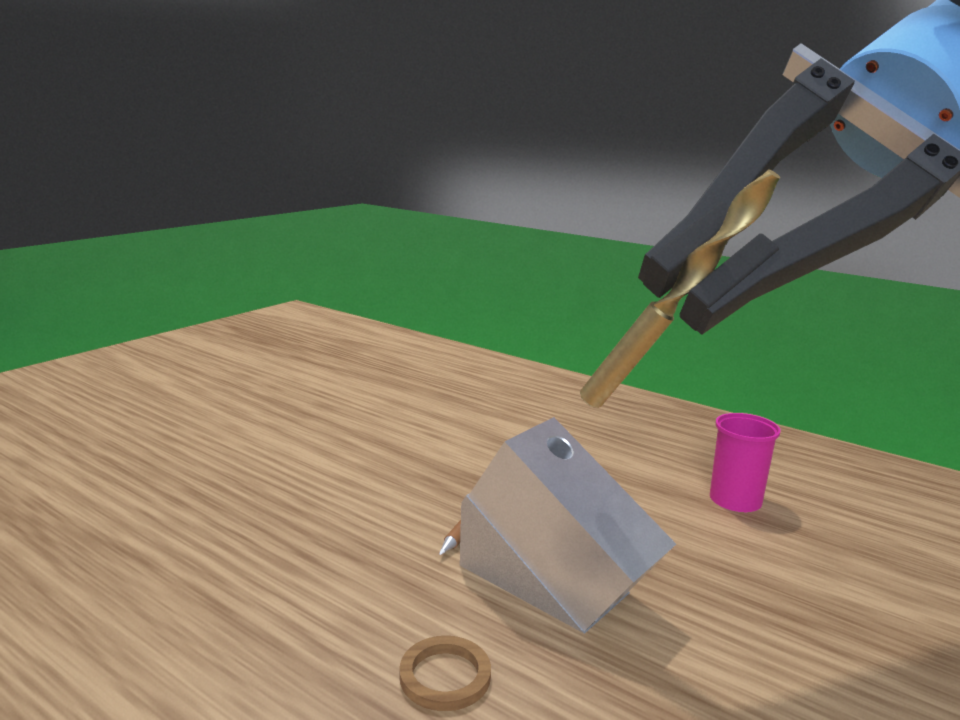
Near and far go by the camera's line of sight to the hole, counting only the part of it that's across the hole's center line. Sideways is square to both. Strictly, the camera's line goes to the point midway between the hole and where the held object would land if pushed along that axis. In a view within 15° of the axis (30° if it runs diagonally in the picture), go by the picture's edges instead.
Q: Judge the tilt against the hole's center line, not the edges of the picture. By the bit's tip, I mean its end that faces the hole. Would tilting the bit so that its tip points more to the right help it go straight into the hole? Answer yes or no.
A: yes
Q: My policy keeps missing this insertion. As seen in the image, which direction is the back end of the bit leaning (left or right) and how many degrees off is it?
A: Right, 3 degrees
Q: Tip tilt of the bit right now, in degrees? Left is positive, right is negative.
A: +3°
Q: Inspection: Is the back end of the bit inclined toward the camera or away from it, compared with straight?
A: The back end is inclined 8° away from the camera.
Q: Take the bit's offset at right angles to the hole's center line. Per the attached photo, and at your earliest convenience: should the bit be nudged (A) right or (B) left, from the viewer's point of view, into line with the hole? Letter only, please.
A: A
